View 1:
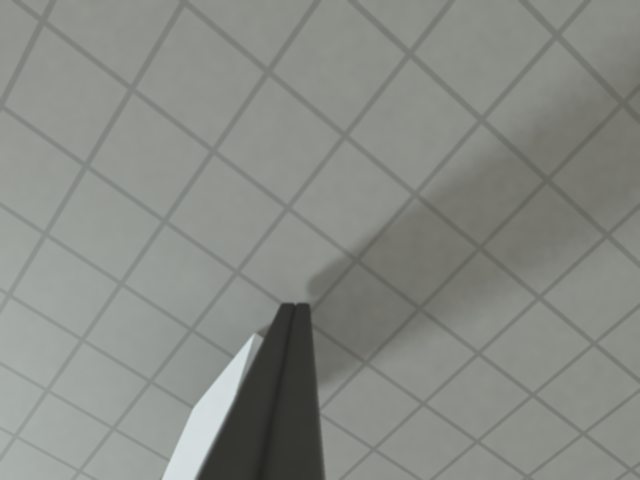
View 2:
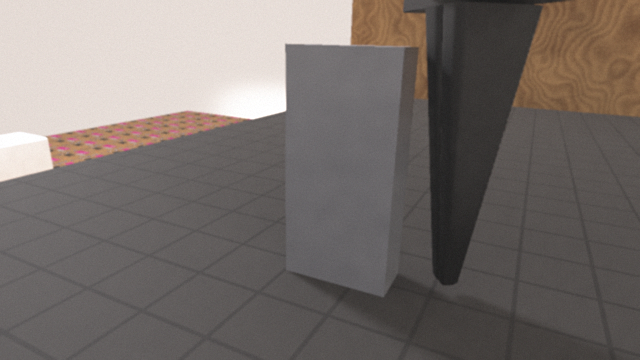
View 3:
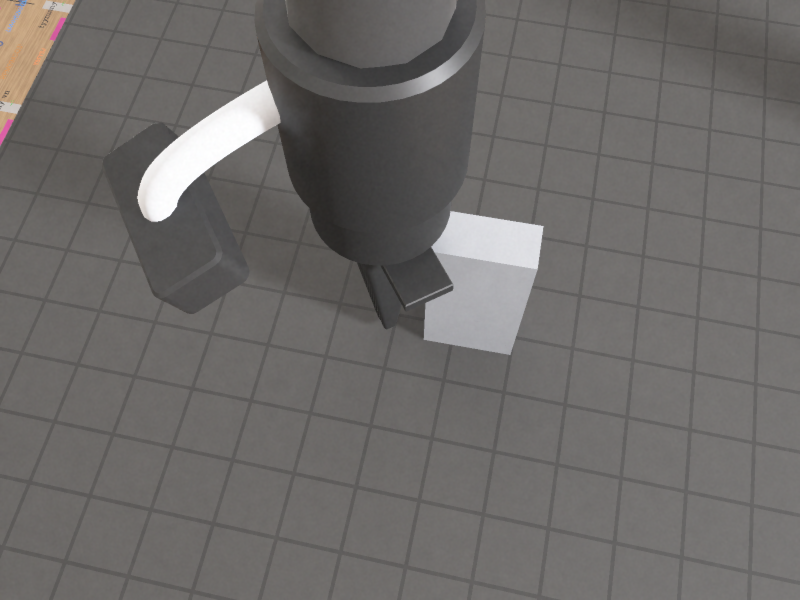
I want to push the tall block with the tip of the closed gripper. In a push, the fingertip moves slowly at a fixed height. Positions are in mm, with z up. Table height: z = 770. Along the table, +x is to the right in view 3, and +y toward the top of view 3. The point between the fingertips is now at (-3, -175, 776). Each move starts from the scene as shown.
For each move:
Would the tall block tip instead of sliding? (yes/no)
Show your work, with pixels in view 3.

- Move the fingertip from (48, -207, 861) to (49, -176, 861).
Center of mass: (477, 289)
Path: (496, 308) to (496, 246)
The push is 91 mm up, and the edge of the base is 13 mm past the center of mass.
Tipping takes table friction over about 0.1, and most tables have more.
Answer: yes

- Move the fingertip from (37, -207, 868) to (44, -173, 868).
Center of mass: (477, 289)
Path: (474, 300) to (486, 232)
The push is 98 mm up, and the edge of the base is 11 mm past the center of mass.
Tipping takes table friction over about 0.1, and most tables have more.
Answer: yes
